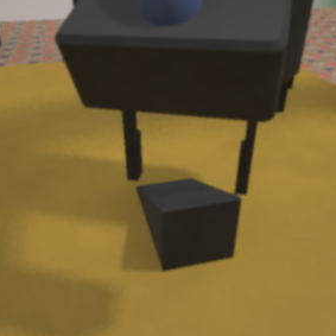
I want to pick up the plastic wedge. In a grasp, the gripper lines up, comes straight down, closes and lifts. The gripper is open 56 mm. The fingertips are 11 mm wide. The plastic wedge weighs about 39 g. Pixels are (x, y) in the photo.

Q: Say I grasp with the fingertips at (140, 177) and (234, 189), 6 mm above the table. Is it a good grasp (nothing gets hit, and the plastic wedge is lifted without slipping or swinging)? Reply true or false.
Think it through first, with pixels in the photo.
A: Way in: clear.
The fingers overlap it by 6 mm from their tips.
They meet a corner or a slope.
That's too steep for friction to hold.
Answer: false
